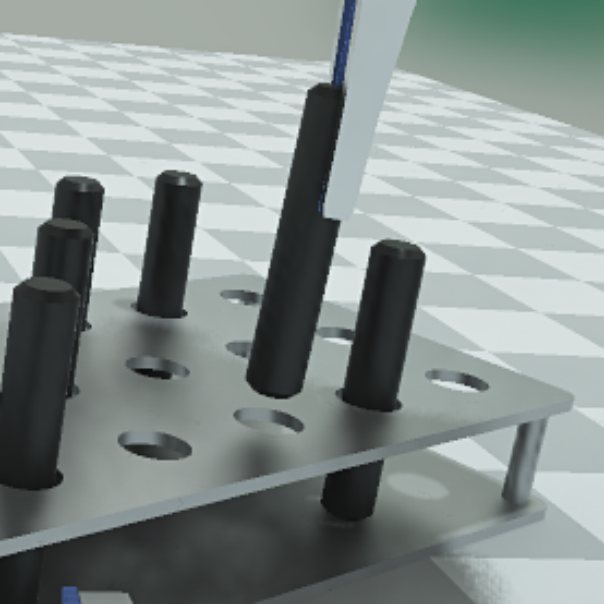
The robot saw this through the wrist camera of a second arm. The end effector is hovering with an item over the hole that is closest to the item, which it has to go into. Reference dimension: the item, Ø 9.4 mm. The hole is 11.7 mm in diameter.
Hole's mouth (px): (268, 420)
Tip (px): (271, 391)
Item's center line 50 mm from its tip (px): (338, 91)
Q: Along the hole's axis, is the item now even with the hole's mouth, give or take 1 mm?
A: No
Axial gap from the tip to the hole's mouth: 5.3 mm
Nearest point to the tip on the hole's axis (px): (274, 390)
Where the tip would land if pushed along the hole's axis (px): (266, 421)
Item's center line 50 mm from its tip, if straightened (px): (326, 89)
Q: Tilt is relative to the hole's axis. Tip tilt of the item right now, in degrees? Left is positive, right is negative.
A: +2°
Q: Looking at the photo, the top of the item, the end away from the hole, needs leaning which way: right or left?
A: left
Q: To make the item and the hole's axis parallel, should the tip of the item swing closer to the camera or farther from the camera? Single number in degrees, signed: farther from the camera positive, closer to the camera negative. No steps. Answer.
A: 0
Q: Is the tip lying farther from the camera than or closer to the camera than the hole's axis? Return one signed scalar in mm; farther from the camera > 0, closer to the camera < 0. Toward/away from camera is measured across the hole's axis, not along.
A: -0.4
